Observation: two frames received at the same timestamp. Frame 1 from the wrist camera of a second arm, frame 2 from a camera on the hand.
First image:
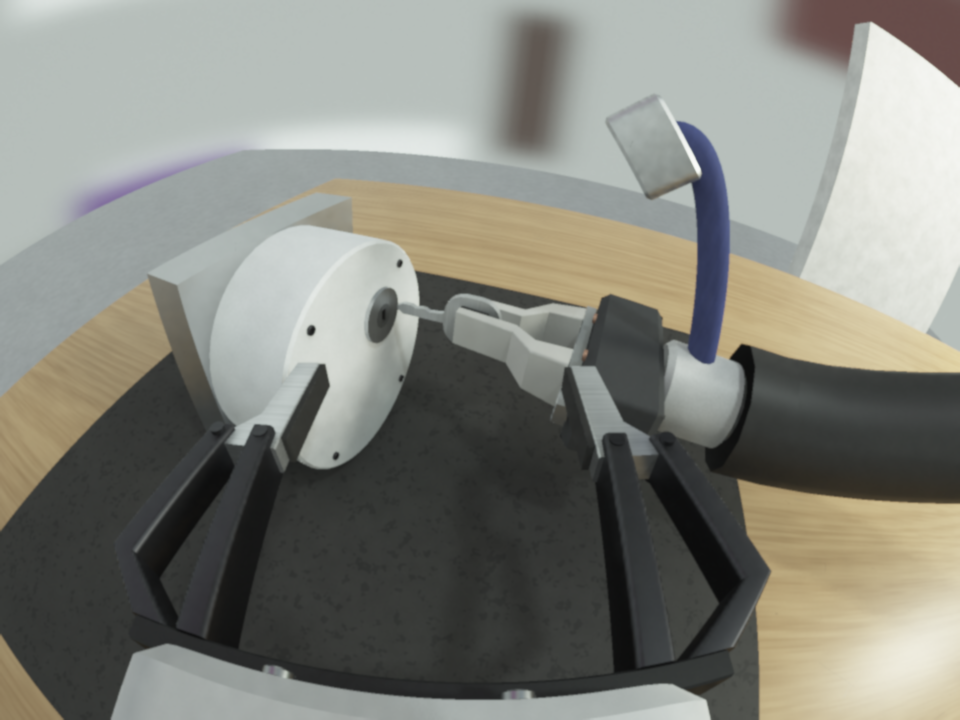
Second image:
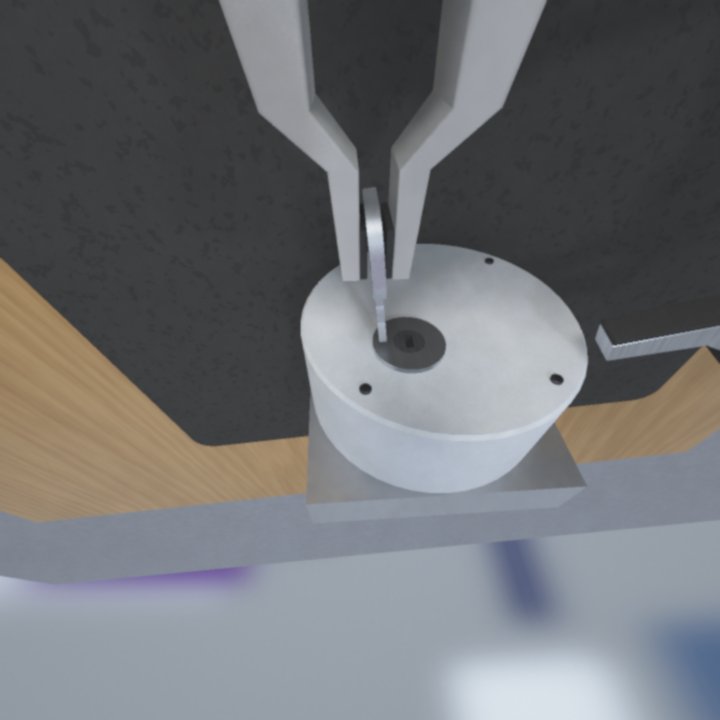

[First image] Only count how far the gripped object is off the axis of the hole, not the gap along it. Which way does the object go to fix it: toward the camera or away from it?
Toward the camera, 7.9 mm.
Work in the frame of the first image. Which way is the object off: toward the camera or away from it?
Away from the camera, 7.9 mm.
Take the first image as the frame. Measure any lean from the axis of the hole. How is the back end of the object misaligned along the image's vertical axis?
Tilted up
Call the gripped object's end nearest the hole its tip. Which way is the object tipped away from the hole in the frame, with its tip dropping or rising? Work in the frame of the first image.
dropping
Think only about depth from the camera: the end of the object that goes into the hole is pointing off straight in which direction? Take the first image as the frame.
Toward the camera
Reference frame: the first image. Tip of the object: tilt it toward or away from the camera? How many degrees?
Away, 6°
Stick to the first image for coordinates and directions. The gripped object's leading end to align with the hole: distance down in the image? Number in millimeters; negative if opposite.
+6.8
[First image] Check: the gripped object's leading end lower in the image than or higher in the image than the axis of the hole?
higher
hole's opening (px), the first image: [383, 315]
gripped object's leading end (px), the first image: [398, 305]
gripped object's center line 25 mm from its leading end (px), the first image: [445, 316]
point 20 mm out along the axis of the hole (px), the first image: [419, 326]
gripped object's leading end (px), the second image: [382, 339]
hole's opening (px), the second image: [409, 341]
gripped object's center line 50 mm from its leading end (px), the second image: [371, 205]
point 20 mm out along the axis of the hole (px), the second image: [415, 299]
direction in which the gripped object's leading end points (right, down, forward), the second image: [0.11, 0.65, 0.75]
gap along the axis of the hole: 2.4 mm
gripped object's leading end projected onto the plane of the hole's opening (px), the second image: [382, 344]
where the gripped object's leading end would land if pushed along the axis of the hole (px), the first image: [394, 304]
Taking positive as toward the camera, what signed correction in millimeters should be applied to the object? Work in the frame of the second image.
-3.2 mm
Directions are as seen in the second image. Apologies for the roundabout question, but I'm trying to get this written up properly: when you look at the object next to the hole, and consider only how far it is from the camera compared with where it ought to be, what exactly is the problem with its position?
It's too close to the camera
